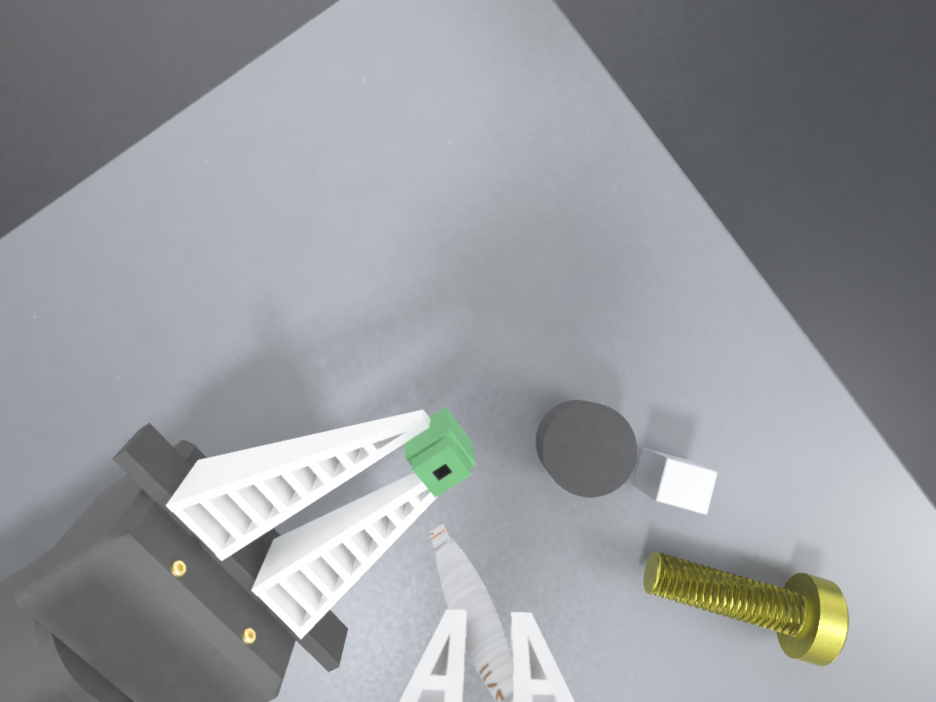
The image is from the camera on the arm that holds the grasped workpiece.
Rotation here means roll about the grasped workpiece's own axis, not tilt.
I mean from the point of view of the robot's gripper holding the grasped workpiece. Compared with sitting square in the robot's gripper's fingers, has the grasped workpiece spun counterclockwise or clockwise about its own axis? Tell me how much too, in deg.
Counterclockwise, 32°
